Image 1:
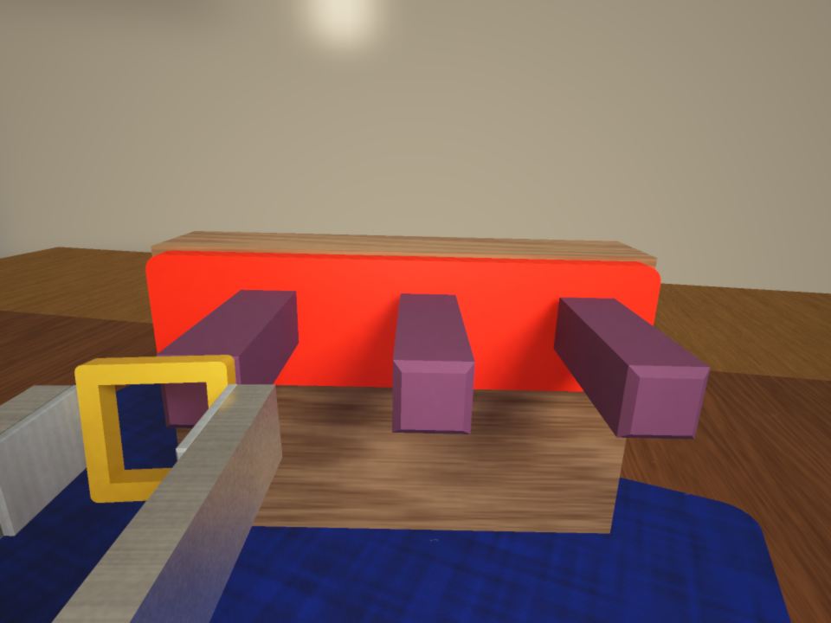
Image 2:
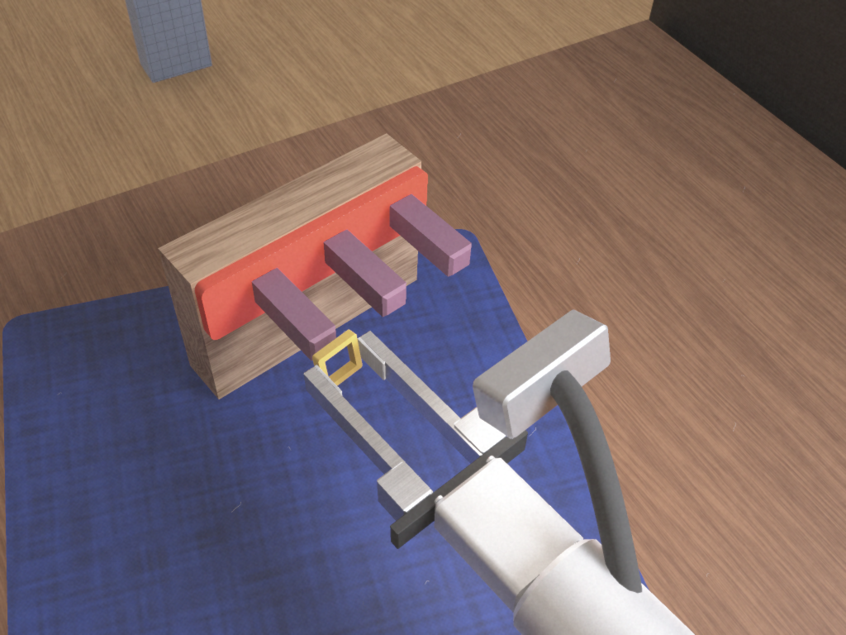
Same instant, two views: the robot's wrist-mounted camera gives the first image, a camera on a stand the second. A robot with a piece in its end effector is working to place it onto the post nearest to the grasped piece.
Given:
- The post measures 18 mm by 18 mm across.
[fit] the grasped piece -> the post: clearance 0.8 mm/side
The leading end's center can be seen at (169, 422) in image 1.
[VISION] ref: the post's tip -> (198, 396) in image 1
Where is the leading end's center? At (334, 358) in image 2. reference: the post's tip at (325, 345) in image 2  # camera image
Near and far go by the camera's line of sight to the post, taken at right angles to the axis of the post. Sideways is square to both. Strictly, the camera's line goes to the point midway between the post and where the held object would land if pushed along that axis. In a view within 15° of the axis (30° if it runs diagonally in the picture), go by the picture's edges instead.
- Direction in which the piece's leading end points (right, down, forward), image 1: [-0.07, -0.17, 0.98]

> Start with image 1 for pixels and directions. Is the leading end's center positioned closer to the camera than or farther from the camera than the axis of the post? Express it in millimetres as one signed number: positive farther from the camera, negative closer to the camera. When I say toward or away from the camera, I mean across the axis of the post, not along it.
+1.3

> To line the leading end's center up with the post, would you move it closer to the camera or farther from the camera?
Closer
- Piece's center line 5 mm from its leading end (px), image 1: (159, 431)
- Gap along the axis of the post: 10.5 mm

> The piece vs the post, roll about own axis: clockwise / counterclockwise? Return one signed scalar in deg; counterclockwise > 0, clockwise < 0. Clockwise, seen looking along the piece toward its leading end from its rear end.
+2
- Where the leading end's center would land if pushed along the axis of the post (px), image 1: (191, 398)
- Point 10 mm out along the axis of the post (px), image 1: (177, 419)

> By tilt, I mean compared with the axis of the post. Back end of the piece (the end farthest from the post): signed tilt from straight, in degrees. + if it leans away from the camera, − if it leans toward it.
-9°
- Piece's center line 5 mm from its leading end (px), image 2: (340, 363)
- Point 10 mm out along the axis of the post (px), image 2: (336, 356)
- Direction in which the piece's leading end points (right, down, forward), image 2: [-0.70, -0.46, 0.55]
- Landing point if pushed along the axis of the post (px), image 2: (323, 347)
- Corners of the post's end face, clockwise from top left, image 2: (314, 343), (334, 331), (335, 346), (315, 359)
